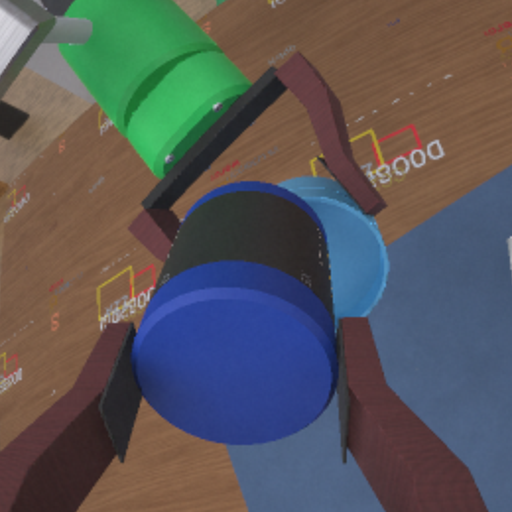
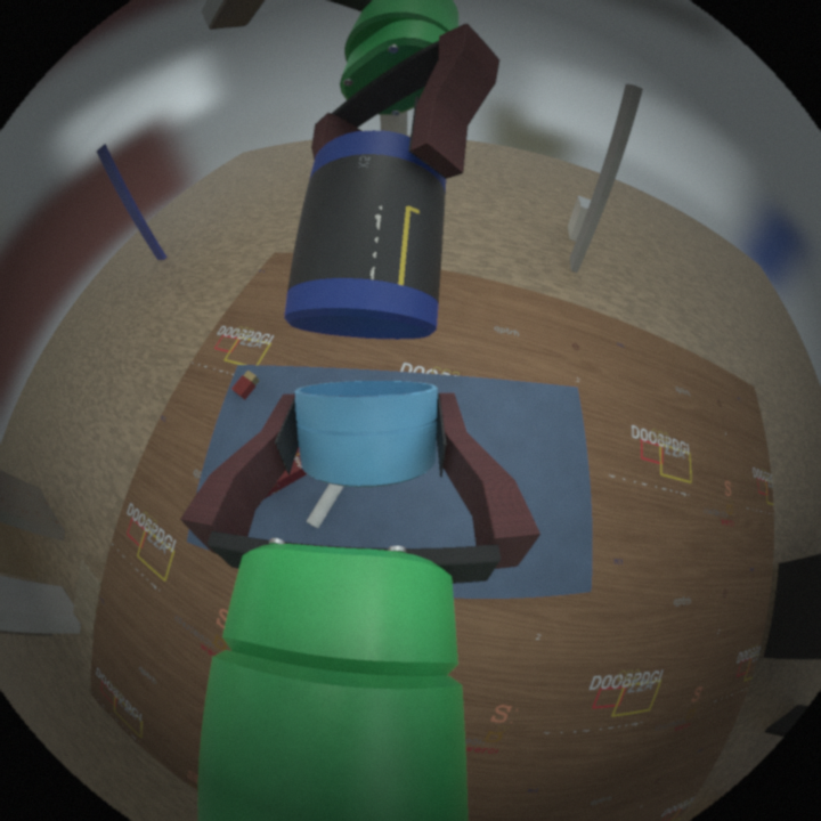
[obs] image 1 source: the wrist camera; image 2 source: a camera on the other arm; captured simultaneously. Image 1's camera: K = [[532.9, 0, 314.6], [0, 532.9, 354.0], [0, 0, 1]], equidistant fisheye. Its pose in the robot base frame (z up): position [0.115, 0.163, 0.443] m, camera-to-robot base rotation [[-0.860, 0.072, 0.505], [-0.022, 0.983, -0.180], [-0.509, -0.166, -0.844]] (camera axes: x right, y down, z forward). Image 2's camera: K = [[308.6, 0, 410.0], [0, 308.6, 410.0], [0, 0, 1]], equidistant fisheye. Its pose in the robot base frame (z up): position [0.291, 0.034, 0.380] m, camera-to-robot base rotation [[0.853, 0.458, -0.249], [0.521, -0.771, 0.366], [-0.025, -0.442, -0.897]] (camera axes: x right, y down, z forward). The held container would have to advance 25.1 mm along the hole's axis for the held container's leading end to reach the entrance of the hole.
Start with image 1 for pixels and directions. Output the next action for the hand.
Swing the held container's rear end 6° toward the viewer, pivoting on its leading end. Move the held container 24.8 mm to the right and 19.4 mm away from the viewer. Then slide it straight in.
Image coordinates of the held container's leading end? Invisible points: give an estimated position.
(252, 249)
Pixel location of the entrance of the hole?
(311, 271)
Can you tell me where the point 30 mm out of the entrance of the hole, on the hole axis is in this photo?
(313, 303)
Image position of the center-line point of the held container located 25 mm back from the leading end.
(246, 284)
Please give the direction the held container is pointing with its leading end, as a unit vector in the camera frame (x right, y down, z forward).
[-0.02, -0.64, 0.77]
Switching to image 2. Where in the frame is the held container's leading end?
(359, 329)
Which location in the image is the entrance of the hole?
(366, 386)
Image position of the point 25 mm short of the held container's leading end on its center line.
(366, 267)
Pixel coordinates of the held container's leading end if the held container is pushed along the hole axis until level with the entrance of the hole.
(360, 395)
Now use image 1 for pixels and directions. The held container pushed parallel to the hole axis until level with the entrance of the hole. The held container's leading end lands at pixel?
(257, 227)
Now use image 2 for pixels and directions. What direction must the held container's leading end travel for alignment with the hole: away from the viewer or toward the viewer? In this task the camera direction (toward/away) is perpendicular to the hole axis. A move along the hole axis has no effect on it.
Away
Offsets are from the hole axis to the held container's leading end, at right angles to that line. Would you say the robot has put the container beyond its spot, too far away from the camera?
No
